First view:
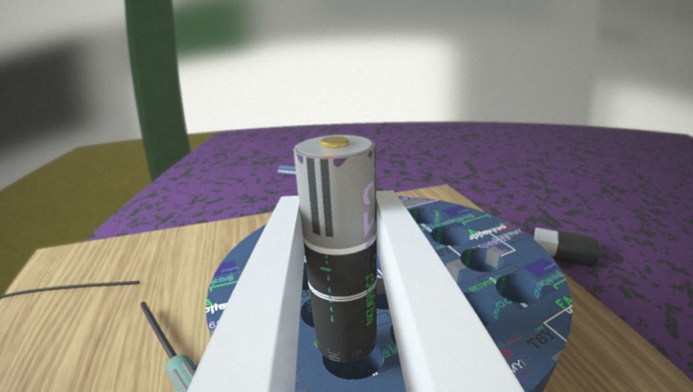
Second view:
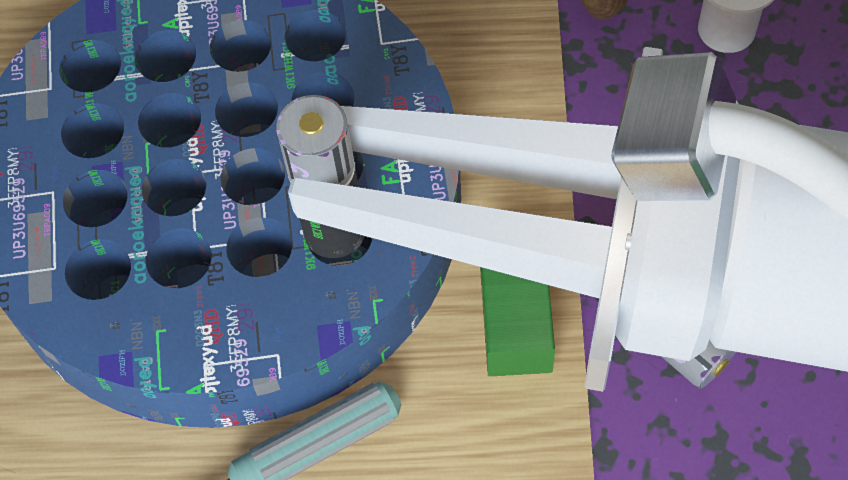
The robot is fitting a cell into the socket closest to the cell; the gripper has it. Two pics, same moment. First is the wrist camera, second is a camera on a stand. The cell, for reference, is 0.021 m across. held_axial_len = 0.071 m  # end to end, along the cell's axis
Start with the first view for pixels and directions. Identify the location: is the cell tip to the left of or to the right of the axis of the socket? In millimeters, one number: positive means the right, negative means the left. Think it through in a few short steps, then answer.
Tip at (346,340), socket at (353,355)
Gap along the axis ≈ 8.0 mm
Pushed straight in, it lands at (347,355)
Its miss has a component of 5.8 px to the left
Scale that way ≈ 2.75 px/mm
Offset = 5.8 / 2.75 = 2.1 mm
Answer: -2.1

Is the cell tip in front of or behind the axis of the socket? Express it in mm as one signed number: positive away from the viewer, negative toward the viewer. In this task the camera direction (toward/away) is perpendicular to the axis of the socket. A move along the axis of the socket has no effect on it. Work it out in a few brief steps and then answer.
The first view: tip at (346,340), socket at (353,355)
The second view: tip at (334,230), socket at (339,235)
Let g be the gap along the axis, d the offset away from the first view's camera, and s the offset to the right in the first view
s ≈ -2.1 mm
In the first view it looks 5.5 mm out along the axis: 0.66 g + 0.75 d + 0.01 s = 5.5
In the second view it looks -1.3 mm across the axis (right is positive): -0.91 d + 0.42 s = -1.3
Solving: g = 7.8 mm, d = 0.5 mm
Answer: 0.5

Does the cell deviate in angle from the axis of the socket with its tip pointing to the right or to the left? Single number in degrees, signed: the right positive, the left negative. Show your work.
Tip at (346,340)
50 mm back along its center line: (338,214)
If it were straight, that would be at (338,214)
The difference has a component of 0.0 px to the right
At about 3.61 px/mm, that's 0.0 / 3.61 = 0.0 mm
Its upper end leans asin(0.0 / 50) = 0° that way
Answer: 0
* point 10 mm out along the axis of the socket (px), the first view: (352,337)
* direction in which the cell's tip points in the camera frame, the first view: [0.04, 0.91, 0.41]
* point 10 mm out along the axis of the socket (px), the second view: (336,222)
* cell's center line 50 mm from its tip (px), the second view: (318,157)
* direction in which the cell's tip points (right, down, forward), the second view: [0.04, 0.44, 0.90]
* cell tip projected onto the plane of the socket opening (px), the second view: (336,241)
